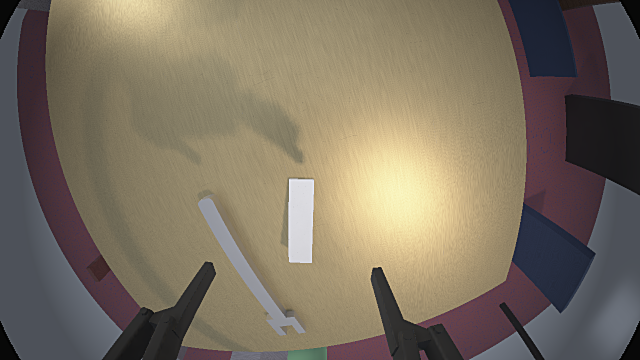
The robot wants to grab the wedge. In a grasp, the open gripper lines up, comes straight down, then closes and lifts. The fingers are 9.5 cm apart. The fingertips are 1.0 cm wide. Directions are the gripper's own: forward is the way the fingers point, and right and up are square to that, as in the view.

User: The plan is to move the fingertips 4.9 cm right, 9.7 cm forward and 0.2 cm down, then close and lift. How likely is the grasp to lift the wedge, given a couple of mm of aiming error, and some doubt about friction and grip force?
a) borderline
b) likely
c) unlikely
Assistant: c

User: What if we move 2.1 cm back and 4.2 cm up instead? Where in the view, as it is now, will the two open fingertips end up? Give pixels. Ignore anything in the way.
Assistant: [177, 227] and [395, 233]

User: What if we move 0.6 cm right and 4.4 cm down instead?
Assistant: [237, 312] and [369, 316]

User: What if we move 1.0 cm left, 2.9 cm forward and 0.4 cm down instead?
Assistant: [218, 245] and [348, 250]

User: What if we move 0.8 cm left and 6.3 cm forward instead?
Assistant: [234, 219] and [345, 221]

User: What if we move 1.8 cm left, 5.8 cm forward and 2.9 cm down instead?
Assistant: [228, 249] and [333, 253]

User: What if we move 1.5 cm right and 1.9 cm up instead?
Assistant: [229, 245] and [401, 246]

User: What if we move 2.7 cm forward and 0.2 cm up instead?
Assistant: [228, 241] and [364, 244]
